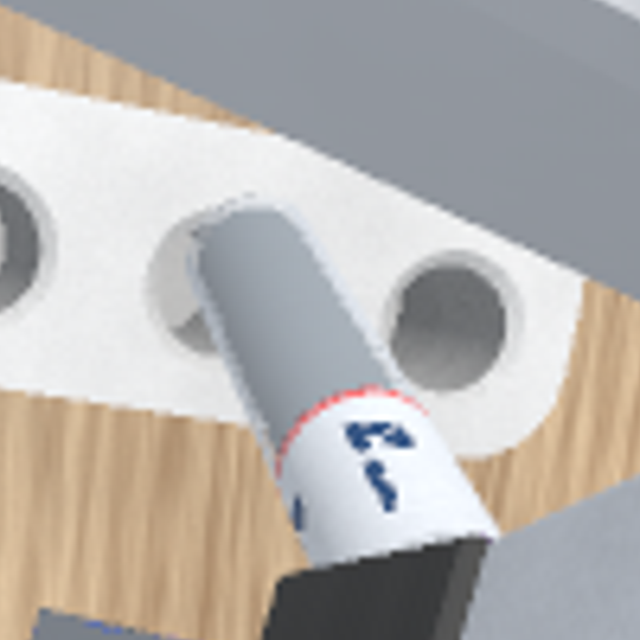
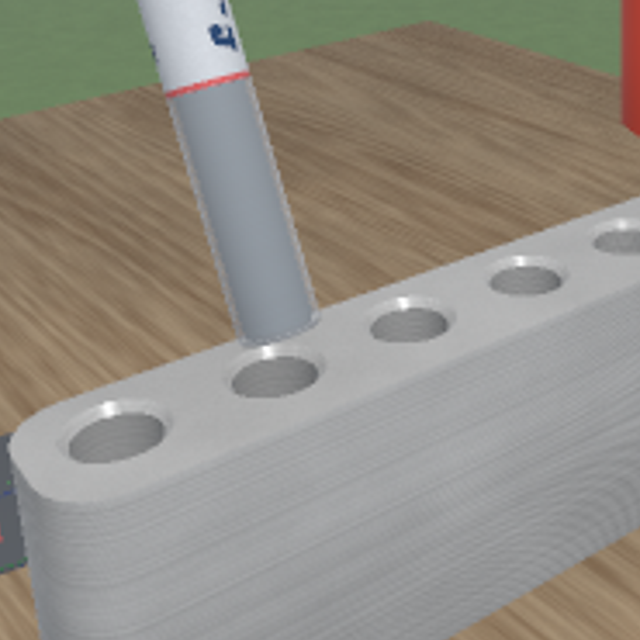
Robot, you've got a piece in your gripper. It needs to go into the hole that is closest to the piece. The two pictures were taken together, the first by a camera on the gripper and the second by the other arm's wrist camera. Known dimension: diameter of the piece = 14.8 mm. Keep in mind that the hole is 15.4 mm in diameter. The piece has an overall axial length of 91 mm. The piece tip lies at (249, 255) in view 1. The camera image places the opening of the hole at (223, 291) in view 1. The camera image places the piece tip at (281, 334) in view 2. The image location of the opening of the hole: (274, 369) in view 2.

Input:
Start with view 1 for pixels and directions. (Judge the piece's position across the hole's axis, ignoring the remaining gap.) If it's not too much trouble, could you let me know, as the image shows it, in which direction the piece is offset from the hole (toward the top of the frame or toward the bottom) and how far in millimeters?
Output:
Toward the top of the frame, 4.3 mm
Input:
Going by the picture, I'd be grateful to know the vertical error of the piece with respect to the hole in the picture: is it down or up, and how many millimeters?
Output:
Up, 4.3 mm
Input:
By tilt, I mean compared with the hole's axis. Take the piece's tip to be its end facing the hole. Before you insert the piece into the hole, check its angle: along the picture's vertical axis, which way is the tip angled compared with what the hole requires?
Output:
Up
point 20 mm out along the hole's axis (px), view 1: (267, 300)
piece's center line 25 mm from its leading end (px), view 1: (302, 357)
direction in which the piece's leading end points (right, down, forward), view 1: [-0.18, -0.62, 0.76]
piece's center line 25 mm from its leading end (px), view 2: (242, 200)
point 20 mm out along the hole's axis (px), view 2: (265, 271)
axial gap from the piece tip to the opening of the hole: 9.2 mm
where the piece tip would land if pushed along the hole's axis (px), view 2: (285, 379)
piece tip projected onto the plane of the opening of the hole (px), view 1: (230, 253)
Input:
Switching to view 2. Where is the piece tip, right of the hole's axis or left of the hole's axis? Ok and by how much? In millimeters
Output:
1.8 mm right
